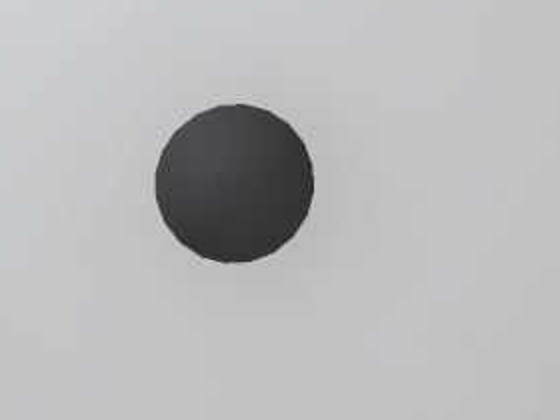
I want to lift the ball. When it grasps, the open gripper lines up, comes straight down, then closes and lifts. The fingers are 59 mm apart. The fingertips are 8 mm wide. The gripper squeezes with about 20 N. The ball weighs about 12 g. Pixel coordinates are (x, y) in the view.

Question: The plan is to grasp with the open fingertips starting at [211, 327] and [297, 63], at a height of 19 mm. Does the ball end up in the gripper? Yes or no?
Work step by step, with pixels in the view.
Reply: Way in: clear.
The fingers overlap it by 15 mm from their tips.
Width at the pads: 32 mm
Once gripped, the pads press on it about 15° from head-on.
Weight: about 12 g
Center of mass: [235, 182], 5 mm horizontally from the middle of where it's gripped
The pads can hold that.
Answer: Yes
